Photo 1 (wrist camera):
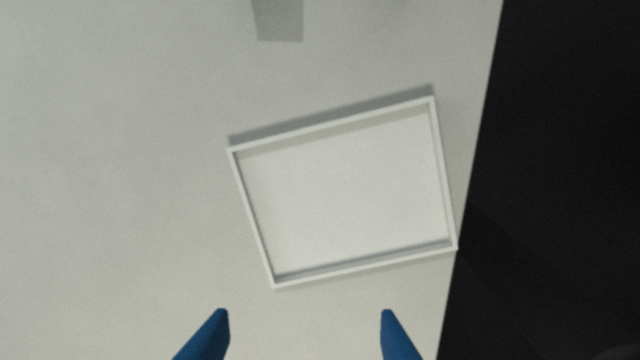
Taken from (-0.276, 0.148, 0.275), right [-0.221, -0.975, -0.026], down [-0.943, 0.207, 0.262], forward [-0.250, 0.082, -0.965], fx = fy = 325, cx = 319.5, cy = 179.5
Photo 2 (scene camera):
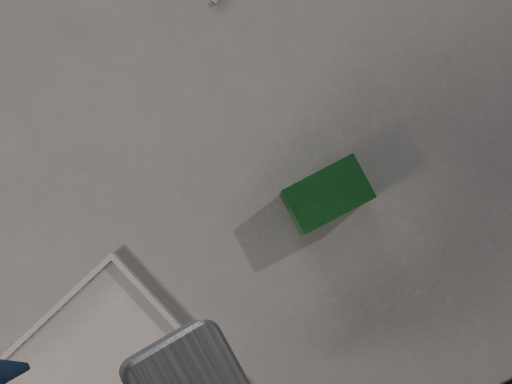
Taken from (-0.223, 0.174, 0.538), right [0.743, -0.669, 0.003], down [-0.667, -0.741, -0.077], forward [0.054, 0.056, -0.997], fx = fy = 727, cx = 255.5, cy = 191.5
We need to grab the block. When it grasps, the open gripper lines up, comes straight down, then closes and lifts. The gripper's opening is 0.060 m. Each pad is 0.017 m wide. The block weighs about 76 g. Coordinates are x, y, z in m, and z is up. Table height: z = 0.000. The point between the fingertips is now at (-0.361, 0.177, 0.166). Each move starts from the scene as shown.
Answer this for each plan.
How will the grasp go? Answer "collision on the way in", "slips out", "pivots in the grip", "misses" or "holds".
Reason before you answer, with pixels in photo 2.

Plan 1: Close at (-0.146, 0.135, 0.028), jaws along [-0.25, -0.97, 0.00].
Open fingertips: (353, 178) and (393, 254)
Their height above the table: 0.028 m
Way in: a finger hits the block at (348, 180).
Answer: collision on the way in

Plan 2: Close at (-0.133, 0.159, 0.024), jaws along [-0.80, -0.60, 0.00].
Open fingertips: (354, 222) and (370, 139)
Their height above the table: 0.024 m
Way in: clear.
The fingers overlap it by 0.021 m from their tips.
They meet a corner or a slope.
That's too steep for friction to hold.
Answer: slips out
